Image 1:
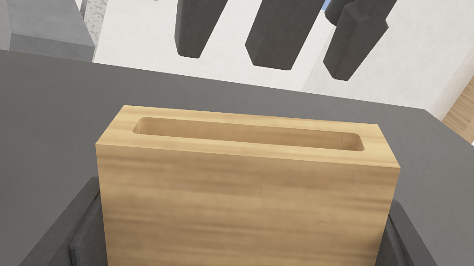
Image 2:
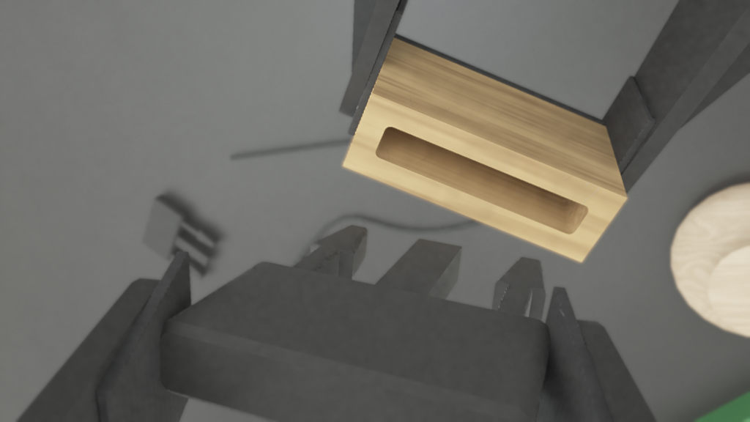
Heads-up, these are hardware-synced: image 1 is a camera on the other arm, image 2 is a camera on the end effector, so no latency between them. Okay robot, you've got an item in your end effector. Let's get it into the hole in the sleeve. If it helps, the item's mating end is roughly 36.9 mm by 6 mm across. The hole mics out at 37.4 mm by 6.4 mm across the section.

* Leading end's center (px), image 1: (266, 59)
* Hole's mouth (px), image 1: (248, 133)
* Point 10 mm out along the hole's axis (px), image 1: (252, 75)
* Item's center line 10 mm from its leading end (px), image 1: (288, 10)
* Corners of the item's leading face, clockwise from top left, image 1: (173, 35), (337, 62), (349, 81), (178, 55)
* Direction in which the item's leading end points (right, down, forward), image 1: [-0.32, 0.71, 0.63]
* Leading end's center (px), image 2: (439, 258)
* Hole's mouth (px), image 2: (482, 181)
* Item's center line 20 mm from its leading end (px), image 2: (405, 300)
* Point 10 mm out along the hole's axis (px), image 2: (480, 213)
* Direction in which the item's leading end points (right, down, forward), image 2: [0.32, -0.23, 0.92]
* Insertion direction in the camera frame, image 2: [0.15, -0.54, 0.83]
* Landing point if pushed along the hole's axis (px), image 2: (442, 227)
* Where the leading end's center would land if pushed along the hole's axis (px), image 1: (262, 106)

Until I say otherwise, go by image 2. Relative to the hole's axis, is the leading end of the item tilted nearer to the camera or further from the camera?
Further

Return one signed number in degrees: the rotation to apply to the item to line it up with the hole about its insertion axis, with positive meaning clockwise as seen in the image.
20

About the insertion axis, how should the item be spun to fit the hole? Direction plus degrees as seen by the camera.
CW 20°

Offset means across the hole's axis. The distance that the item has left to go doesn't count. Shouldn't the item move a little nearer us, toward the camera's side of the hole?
Yes

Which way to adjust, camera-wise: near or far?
Near.

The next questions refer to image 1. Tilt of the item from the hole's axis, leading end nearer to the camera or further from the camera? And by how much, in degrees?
13° further

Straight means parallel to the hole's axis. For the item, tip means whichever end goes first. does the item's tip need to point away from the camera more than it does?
no
